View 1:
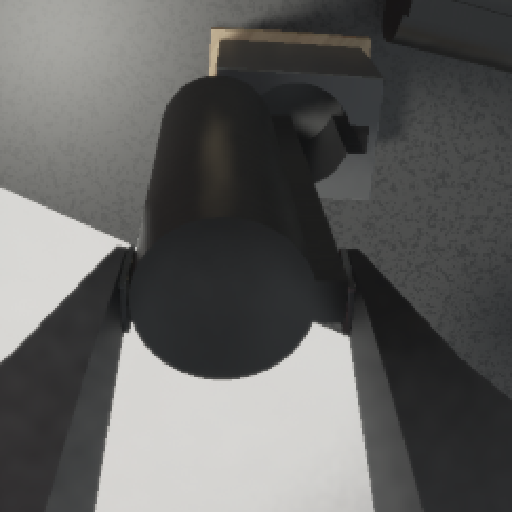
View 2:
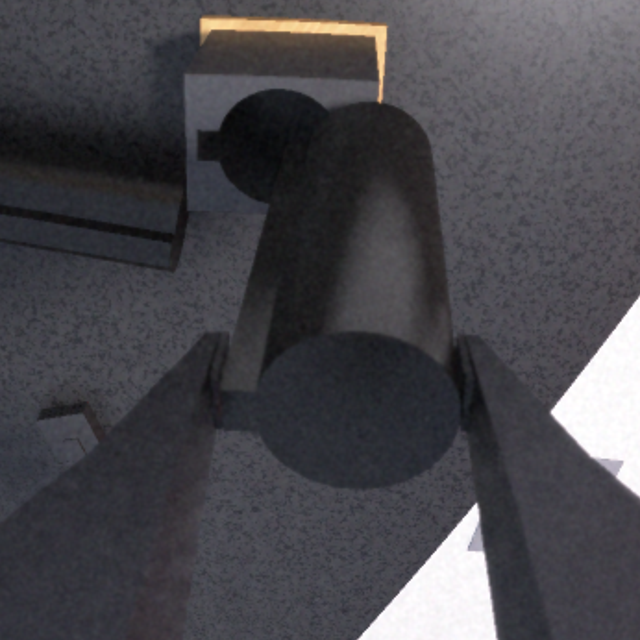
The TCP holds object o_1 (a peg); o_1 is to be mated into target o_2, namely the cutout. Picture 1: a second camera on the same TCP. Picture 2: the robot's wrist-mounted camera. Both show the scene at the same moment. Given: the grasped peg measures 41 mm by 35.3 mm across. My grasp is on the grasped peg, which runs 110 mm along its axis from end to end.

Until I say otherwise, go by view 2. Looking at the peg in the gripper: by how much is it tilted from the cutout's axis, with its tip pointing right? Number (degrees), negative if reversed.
+2

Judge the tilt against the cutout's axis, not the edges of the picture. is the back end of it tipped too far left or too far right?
left

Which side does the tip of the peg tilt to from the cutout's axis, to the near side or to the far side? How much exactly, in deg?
0 degrees

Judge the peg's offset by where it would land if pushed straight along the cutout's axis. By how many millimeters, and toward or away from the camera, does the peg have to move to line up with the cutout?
0.9 mm toward the camera.

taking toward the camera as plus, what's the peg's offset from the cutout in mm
-0.9 mm

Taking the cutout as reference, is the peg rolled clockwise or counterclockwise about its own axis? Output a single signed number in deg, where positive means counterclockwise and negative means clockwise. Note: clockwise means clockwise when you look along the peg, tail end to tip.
+2

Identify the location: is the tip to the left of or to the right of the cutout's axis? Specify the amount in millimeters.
25.7 mm right

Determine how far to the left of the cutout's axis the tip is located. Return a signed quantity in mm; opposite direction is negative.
-25.7
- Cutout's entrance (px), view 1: (296, 136)
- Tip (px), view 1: (216, 128)
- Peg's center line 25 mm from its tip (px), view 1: (217, 154)
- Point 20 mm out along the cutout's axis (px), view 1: (300, 156)
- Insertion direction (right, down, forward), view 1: [-0.01, -0.41, 0.91]
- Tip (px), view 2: (369, 160)
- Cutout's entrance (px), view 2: (279, 148)
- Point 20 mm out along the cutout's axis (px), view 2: (273, 177)
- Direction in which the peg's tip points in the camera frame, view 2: [0.04, -0.54, 0.84]
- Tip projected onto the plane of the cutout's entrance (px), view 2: (369, 158)
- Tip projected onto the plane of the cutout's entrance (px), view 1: (217, 127)

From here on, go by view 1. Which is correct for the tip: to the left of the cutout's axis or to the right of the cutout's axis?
Left

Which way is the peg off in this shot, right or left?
It's off to the left.

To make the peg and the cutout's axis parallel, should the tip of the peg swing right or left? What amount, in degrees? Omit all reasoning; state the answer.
2 degrees right
